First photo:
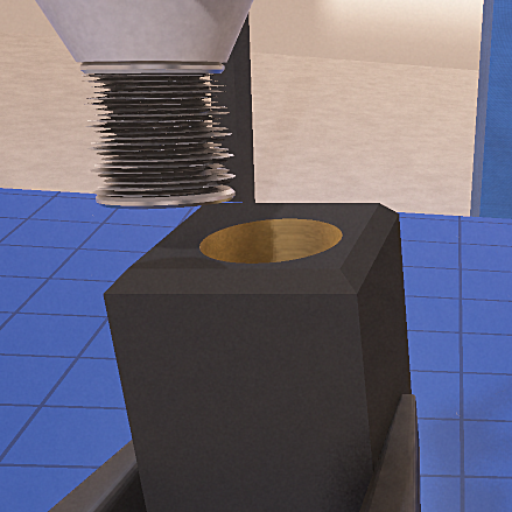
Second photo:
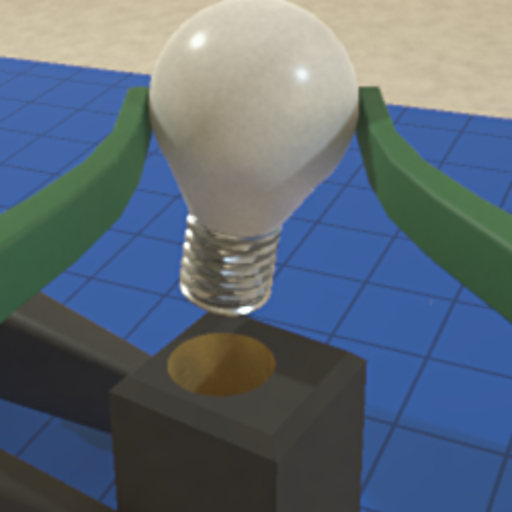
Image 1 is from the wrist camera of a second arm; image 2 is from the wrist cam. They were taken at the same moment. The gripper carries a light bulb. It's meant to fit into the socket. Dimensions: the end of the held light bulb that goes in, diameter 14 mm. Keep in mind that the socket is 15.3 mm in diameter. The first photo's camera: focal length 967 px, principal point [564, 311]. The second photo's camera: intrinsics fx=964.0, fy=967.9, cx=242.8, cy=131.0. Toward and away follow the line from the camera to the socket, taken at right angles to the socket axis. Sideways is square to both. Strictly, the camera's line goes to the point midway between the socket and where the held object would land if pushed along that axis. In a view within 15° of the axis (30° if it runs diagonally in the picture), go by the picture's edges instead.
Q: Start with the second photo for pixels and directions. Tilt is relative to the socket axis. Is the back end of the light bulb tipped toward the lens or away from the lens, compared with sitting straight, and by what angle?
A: Toward the lens, 5°
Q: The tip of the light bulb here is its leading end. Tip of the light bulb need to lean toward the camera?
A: Yes
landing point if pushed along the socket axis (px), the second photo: [224, 323]
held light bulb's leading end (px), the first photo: [167, 201]
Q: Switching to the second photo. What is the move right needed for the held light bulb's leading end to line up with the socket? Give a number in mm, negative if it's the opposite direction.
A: -0.6
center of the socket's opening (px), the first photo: [272, 239]
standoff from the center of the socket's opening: 6.0 mm
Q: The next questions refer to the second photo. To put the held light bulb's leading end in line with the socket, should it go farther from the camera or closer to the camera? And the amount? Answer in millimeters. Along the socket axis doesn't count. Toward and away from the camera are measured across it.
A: closer, 10.1 mm
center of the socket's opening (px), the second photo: [221, 363]
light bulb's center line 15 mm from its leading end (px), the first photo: [152, 52]
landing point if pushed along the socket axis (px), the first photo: [176, 255]
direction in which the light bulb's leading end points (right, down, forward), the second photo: [-0.14, 0.89, 0.44]
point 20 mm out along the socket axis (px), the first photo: [249, 55]
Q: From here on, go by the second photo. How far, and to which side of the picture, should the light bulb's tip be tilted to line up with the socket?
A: 8° to the right
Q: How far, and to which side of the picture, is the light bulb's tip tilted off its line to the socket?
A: 8° to the left
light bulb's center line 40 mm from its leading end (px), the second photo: [263, 40]
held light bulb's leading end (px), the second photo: [224, 289]
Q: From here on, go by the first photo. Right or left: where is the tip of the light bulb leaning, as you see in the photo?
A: left
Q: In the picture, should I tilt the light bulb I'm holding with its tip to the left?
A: No
